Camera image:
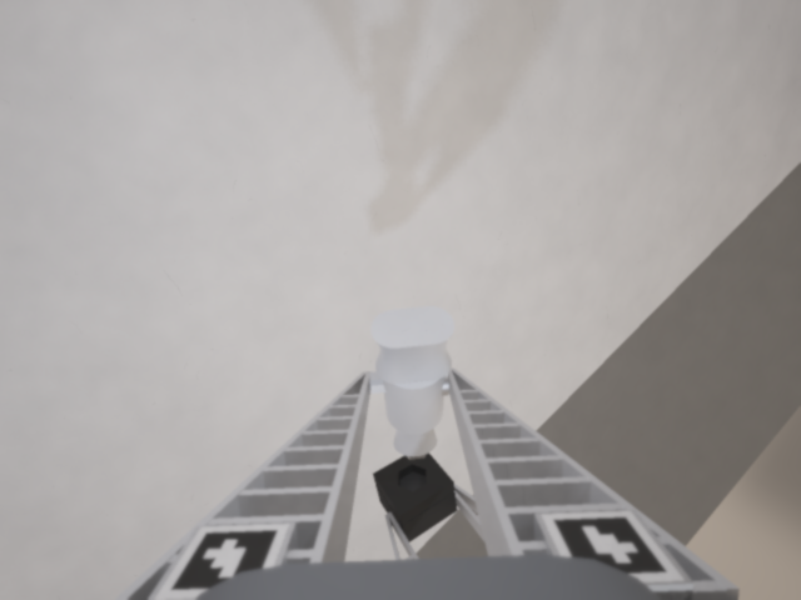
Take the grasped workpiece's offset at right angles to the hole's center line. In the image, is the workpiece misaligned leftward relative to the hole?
No
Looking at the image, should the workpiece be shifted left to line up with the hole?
Yes
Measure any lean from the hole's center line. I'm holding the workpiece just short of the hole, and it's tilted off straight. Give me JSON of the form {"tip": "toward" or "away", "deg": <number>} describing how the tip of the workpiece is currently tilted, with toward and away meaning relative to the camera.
{"tip": "away", "deg": 14}
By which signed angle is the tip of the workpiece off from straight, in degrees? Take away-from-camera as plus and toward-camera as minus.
+14°
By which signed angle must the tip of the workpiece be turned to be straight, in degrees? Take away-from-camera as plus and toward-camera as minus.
-14°
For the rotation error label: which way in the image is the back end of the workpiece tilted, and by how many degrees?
Right, 4°
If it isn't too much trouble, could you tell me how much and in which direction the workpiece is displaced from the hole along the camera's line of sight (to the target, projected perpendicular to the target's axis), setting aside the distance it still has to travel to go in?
1.5 mm away from the camera
